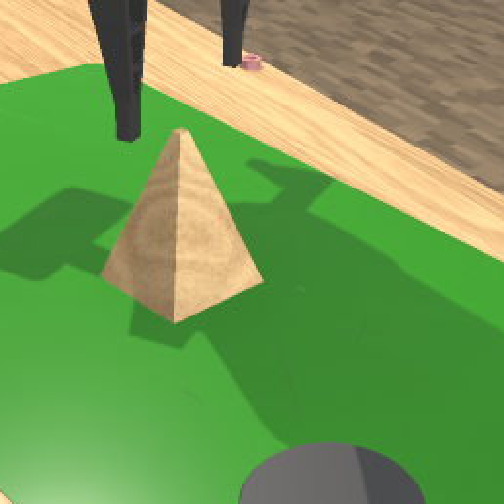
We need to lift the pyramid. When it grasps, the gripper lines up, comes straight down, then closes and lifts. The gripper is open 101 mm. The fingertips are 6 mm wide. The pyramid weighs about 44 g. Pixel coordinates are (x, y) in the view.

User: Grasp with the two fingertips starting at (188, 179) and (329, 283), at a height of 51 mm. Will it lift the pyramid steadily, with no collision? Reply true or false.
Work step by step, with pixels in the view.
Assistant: Way in: a finger hits the pyramid at (176, 133).
Answer: false
